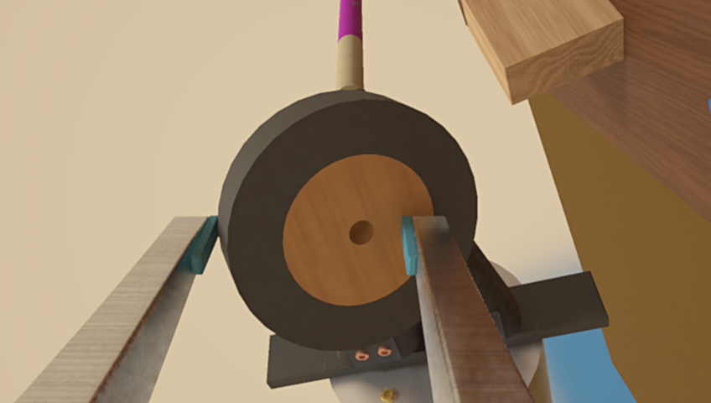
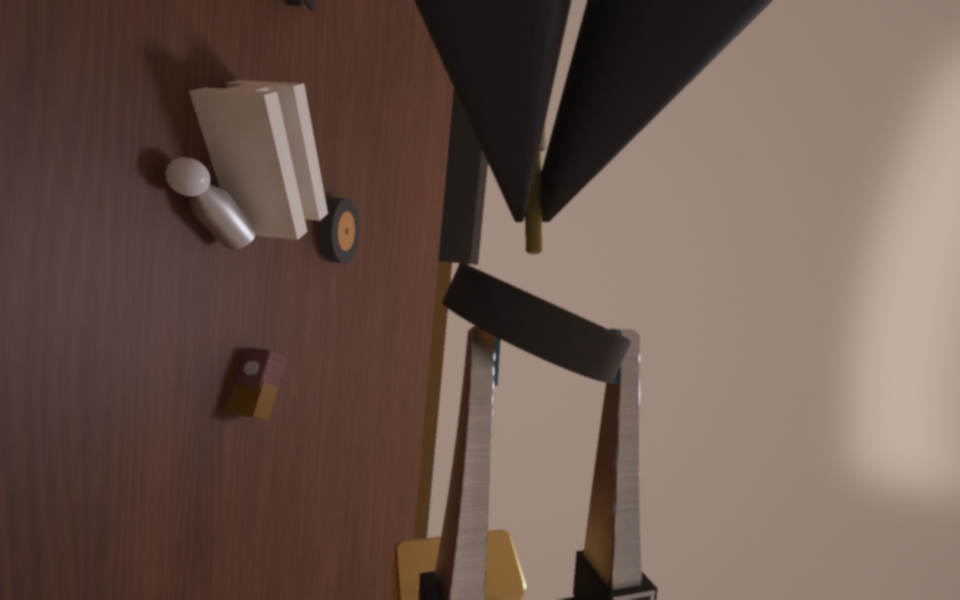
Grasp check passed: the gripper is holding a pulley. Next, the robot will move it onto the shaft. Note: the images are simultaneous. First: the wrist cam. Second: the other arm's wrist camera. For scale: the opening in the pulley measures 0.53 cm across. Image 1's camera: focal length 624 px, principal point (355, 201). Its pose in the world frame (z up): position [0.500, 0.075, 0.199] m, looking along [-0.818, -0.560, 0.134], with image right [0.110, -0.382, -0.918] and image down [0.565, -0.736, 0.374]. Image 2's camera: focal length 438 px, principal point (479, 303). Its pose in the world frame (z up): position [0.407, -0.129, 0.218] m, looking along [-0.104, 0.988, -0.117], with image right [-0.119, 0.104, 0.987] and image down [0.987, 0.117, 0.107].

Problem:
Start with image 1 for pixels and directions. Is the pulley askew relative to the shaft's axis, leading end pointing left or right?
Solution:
left
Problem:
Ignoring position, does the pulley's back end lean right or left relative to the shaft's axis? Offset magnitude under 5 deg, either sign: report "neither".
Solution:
right
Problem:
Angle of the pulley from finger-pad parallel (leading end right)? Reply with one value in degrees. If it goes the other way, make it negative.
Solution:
-20
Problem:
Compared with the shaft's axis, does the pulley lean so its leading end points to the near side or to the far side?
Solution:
far side
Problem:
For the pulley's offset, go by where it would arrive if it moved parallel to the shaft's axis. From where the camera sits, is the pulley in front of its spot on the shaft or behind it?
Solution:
behind
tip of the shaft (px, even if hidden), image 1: (348, 163)
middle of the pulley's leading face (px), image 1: (340, 212)
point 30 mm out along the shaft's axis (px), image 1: (346, 249)
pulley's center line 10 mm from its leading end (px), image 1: (356, 228)
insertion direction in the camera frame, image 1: [0.00, -0.61, 0.80]
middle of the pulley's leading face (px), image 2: (544, 299)
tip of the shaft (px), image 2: (533, 252)
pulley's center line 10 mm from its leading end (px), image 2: (529, 330)
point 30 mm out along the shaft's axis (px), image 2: (535, 353)
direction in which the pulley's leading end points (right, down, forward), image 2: [0.42, -0.91, -0.07]
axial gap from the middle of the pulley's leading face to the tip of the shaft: 14 mm
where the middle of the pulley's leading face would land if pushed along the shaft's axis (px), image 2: (543, 250)
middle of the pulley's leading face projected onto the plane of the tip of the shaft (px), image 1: (341, 174)
